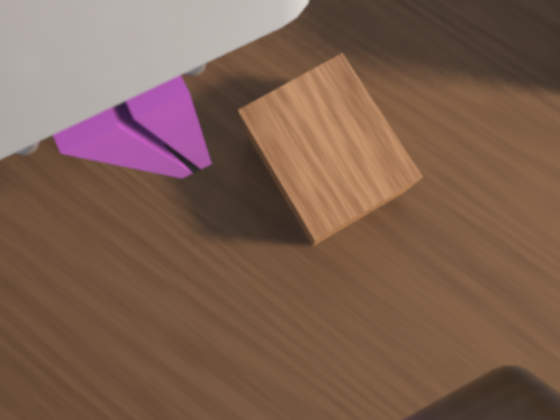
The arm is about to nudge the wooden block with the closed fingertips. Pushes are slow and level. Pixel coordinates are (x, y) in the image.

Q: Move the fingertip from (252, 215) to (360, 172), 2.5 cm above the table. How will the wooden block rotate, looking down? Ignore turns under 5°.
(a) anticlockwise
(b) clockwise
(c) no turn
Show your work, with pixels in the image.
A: In the image, it goes mostly right.
The center of mass is at (326, 154).
The push's line passes below the center of mass.
Pushing right, below the center of mass, turns it counterclockwise.
Answer: a
